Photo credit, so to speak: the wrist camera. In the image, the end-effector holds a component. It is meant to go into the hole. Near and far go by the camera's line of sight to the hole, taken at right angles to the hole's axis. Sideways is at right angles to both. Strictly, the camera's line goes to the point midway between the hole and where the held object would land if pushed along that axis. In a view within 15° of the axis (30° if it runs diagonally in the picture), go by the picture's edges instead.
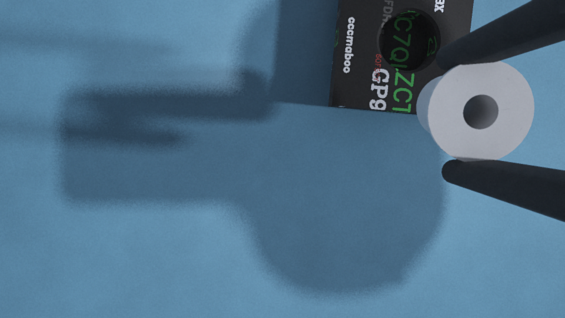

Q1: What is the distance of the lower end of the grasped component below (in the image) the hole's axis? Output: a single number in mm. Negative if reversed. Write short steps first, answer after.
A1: Leading end at (448, 106), hole at (408, 40)
Gap along the axis ≈ 24.3 mm
Pushed straight in, it lands at (425, 109)
Its miss has a component of 70.5 px toward the bottom of the picture
Scale that way ≈ 2.47 px/mm
Offset = 70.5 / 2.47 = 28.5 mm
Answer: 28.5
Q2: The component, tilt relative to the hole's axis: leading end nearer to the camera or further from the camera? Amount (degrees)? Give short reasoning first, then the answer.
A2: Leading end at (448, 106)
20 mm back along its center line: (468, 110)
If it were straight, that would be at (472, 103)
The difference has a component of 5.6 px nearer to the camera
At about 3.25 px/mm, that's 5.6 / 3.25 = 1.7 mm
Its back end leans asin(1.7 / 20) = 5° that way, so its leading end points further from the camera
Answer: Further, 5°
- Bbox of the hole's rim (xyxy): [379, 10, 438, 70]
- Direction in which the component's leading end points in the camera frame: [0.05, -0.17, 0.98]
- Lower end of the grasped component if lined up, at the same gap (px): (428, 27)
